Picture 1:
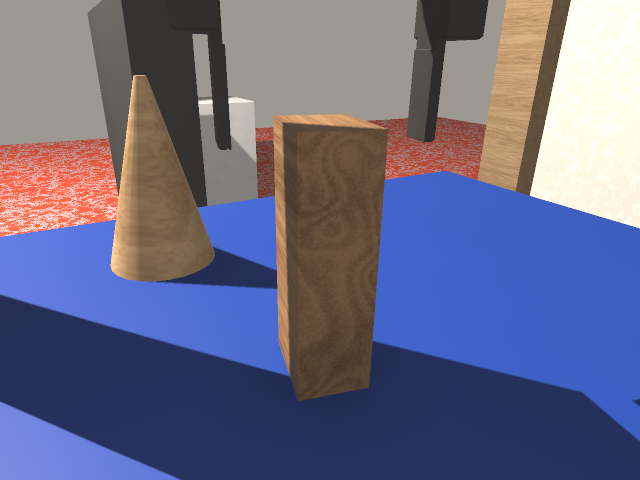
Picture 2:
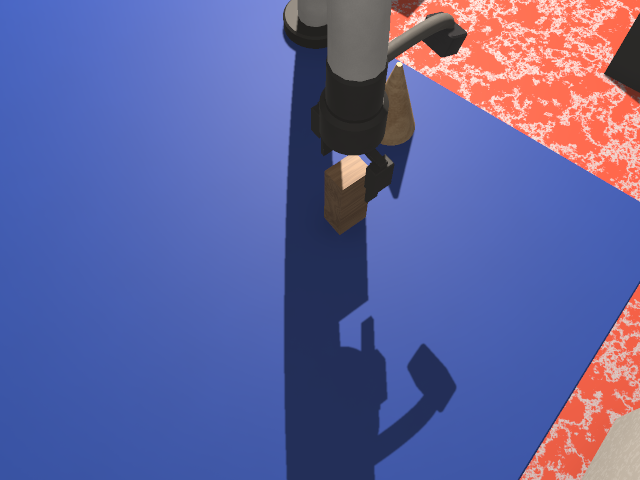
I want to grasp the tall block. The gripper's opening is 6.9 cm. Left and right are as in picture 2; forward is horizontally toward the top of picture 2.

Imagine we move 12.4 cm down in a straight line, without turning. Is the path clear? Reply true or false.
false
